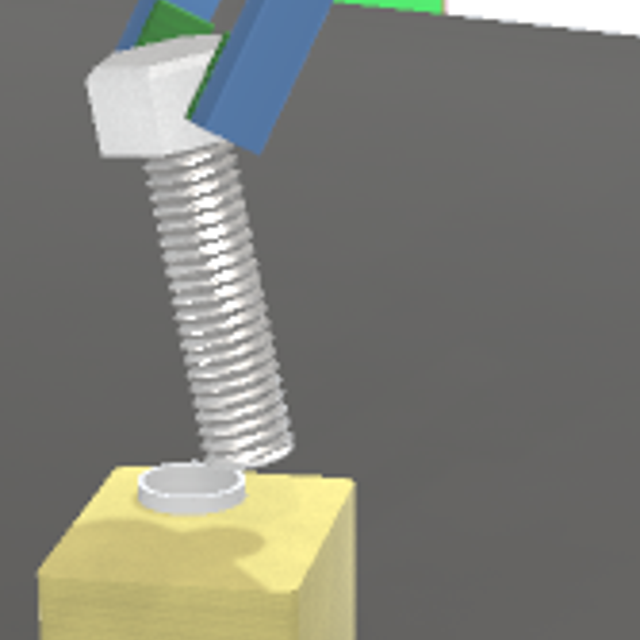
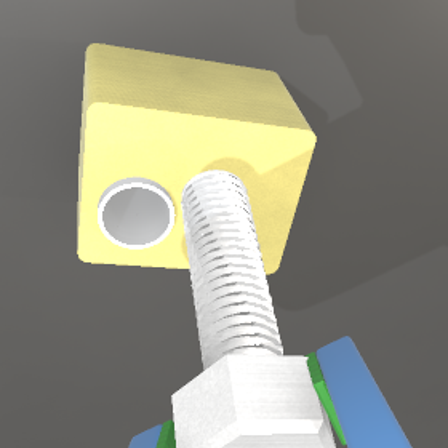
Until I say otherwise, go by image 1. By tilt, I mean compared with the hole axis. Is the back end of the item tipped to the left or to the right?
left
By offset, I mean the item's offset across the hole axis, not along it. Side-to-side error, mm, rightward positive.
12.9 mm
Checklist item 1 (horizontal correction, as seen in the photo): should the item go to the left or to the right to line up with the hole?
Left
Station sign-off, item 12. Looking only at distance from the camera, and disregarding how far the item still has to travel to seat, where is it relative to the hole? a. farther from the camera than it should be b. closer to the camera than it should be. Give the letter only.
b
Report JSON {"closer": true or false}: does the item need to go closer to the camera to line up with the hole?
{"closer": false}
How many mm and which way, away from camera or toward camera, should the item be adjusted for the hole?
23.2 mm away from the camera.
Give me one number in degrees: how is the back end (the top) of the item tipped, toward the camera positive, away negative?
-2°
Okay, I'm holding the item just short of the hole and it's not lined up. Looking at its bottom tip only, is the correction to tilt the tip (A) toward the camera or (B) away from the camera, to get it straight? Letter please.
B
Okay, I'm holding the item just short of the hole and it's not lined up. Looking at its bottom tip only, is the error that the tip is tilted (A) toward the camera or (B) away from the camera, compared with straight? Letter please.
A
